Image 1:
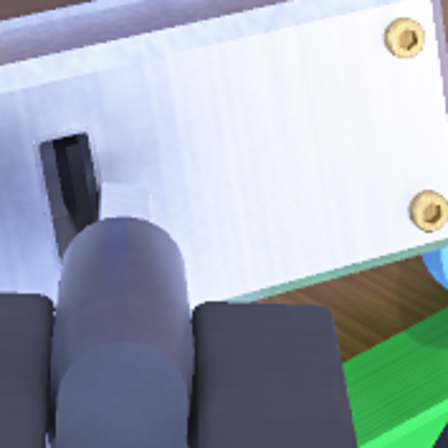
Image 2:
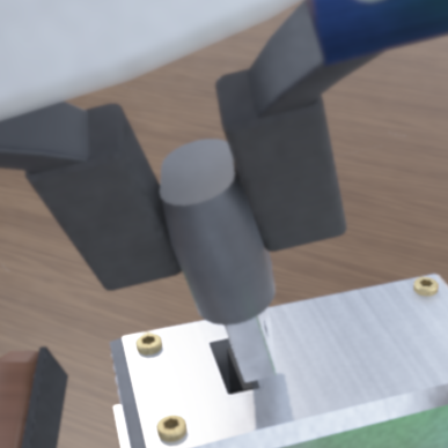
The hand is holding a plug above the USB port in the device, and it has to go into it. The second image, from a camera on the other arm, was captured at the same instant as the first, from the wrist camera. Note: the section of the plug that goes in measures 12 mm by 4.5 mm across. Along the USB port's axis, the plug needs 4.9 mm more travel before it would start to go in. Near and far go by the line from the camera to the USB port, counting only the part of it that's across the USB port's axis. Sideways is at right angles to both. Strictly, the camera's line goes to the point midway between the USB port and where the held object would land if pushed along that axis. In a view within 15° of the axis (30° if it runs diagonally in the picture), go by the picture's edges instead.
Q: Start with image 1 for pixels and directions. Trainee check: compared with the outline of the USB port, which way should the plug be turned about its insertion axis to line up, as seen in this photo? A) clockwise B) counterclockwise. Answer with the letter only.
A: B
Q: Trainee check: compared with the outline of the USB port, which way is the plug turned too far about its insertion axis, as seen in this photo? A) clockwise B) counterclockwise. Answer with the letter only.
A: A
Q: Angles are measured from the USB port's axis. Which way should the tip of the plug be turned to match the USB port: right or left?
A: Left
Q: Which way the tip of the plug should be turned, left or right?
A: It should be turned to the left.
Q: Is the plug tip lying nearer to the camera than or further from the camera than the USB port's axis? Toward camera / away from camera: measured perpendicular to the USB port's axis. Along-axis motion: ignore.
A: further
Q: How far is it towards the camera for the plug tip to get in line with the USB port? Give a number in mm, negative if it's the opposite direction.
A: 4
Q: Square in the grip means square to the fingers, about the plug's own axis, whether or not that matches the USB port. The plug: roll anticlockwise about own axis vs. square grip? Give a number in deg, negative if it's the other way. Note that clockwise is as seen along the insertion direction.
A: 0.0
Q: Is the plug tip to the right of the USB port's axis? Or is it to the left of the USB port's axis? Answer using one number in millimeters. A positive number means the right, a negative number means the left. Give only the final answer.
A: 2
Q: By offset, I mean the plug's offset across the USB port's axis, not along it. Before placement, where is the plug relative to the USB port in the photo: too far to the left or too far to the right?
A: It's too far to the right.
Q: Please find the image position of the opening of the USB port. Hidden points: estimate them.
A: (73, 199)
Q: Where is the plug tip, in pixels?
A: (121, 245)
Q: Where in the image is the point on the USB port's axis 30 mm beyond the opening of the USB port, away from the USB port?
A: (150, 344)
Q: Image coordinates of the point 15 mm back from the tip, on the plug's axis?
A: (120, 330)
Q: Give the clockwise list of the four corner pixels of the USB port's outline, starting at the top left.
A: (37, 142), (87, 131), (109, 254), (60, 266)
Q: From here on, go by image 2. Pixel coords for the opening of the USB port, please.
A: (233, 364)
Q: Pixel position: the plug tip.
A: (258, 348)
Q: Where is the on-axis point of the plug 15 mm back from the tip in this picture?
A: (229, 266)
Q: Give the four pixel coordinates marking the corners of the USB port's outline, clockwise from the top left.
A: (207, 342), (238, 336), (260, 388), (227, 396)
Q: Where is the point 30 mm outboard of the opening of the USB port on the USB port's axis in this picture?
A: (221, 179)
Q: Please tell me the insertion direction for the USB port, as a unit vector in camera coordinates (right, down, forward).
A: [0.01, 0.84, 0.54]
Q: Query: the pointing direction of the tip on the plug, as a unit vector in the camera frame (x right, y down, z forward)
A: [0.21, 0.77, 0.60]
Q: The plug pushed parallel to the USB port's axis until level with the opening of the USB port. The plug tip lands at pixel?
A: (259, 375)
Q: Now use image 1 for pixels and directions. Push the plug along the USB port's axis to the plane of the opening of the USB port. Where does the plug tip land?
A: (110, 226)
